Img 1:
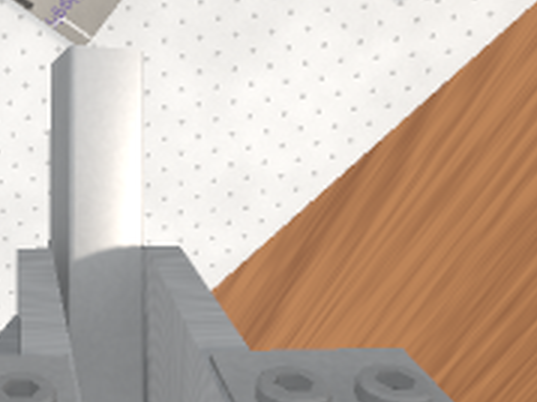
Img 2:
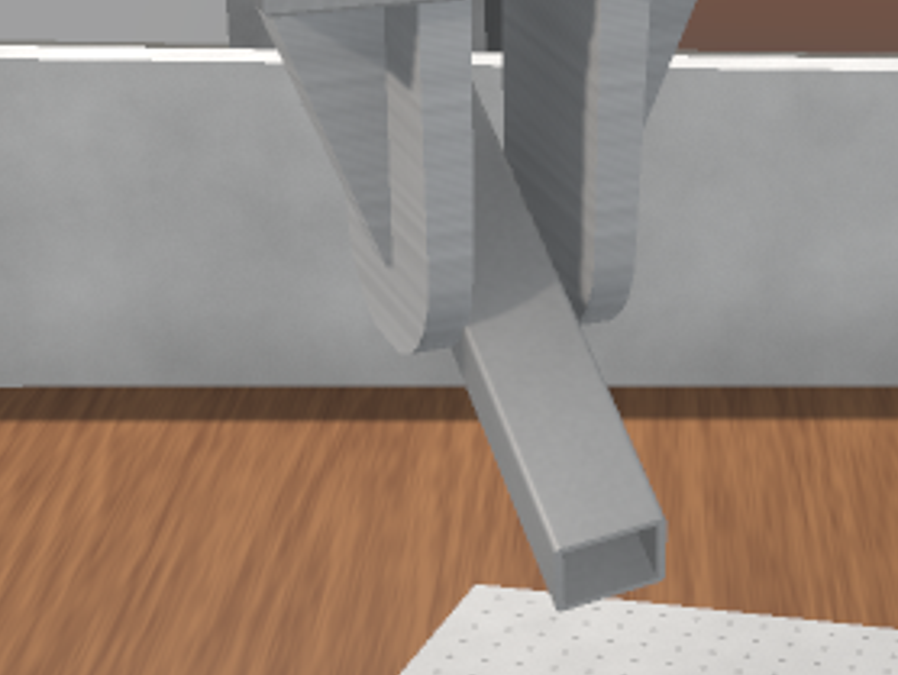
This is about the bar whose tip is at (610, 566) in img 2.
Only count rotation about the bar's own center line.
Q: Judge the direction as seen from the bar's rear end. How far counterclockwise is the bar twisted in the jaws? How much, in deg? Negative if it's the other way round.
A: -12

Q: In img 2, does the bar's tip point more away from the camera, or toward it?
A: toward
